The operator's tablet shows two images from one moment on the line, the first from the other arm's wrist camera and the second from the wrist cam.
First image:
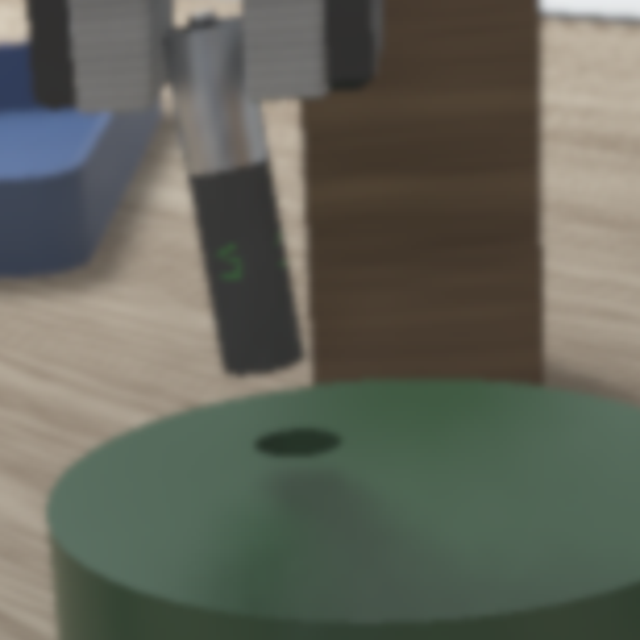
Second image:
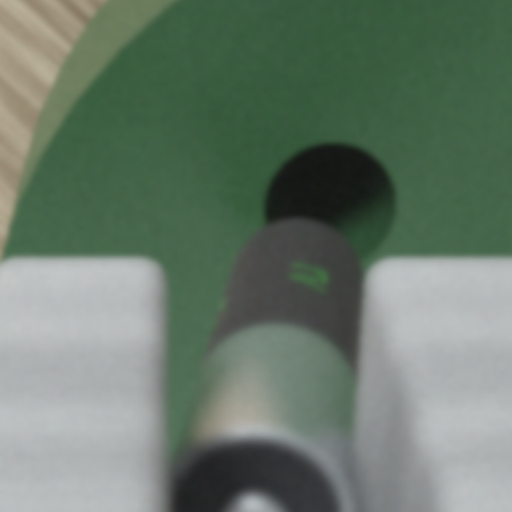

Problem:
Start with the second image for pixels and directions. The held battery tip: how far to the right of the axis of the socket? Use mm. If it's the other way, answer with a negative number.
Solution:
-4
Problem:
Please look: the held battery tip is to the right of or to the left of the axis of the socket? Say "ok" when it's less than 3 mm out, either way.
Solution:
Left
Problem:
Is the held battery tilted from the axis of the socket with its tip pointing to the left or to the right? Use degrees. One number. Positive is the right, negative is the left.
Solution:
6
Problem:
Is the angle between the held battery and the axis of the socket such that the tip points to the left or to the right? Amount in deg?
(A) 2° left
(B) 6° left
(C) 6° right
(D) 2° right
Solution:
C
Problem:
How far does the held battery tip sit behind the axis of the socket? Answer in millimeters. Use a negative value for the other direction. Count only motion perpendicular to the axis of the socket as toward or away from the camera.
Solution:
1
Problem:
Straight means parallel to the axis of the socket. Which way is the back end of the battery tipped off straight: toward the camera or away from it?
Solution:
The back end is tipped toward the camera.
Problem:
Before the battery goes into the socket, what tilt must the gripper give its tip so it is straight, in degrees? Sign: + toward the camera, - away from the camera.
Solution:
+7°
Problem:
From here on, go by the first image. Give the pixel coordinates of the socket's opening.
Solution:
[297, 442]
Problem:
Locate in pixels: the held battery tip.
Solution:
[264, 366]
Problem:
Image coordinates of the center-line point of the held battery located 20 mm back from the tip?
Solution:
[236, 213]
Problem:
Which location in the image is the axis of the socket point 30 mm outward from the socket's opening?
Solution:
[287, 217]
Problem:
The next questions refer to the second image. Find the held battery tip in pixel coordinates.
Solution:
[297, 283]
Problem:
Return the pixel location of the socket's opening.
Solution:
[330, 208]
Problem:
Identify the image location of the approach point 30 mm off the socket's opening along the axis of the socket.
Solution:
[371, 354]
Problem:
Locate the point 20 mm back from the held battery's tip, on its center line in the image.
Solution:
[282, 369]
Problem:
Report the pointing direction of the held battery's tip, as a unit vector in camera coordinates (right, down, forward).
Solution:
[0.13, -0.44, 0.89]
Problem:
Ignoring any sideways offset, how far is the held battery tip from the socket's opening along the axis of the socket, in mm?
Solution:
11 mm
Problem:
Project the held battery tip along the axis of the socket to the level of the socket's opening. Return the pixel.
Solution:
[287, 234]
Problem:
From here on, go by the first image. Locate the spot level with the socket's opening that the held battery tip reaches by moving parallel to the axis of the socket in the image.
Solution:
[268, 449]
